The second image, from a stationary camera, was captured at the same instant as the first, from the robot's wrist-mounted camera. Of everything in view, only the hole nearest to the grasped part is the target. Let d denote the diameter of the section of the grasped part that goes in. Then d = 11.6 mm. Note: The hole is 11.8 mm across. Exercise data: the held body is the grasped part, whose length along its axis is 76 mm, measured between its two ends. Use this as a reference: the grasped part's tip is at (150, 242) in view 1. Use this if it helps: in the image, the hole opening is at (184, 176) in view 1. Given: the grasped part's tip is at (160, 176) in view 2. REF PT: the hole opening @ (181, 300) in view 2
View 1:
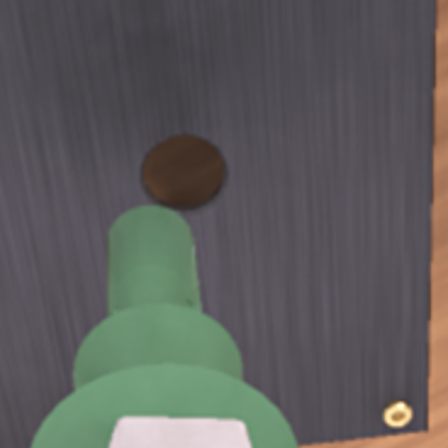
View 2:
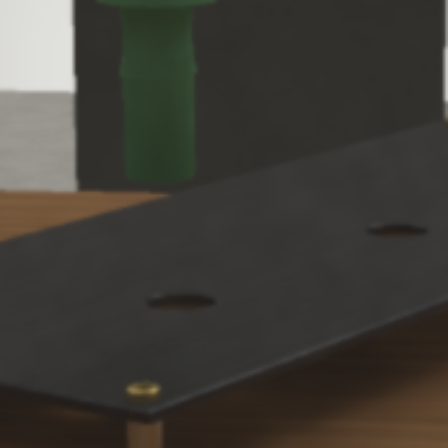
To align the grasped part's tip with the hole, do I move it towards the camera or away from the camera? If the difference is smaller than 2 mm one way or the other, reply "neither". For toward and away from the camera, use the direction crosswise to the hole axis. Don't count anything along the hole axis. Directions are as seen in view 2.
towards
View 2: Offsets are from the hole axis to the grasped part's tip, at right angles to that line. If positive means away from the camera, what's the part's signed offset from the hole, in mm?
+4.8 mm
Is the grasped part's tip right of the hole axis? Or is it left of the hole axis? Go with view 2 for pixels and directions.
left
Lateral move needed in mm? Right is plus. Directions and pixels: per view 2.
3.1 mm
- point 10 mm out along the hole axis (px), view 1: (187, 210)
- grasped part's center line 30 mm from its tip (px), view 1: (158, 375)
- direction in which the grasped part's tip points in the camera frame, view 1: [-0.07, -0.69, 0.72]
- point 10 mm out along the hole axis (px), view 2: (180, 242)
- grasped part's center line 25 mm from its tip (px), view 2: (157, 29)
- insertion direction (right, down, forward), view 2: [-0.02, 0.98, 0.19]
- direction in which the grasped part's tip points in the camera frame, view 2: [-0.02, 0.98, 0.19]
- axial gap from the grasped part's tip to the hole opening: 20.4 mm
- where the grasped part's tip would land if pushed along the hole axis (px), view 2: (162, 293)
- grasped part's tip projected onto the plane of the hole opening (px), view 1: (145, 169)
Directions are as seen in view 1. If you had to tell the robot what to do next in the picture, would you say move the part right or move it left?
I'd say move it right.
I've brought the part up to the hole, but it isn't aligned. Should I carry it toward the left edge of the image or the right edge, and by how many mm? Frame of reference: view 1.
The right edge, 5.5 mm
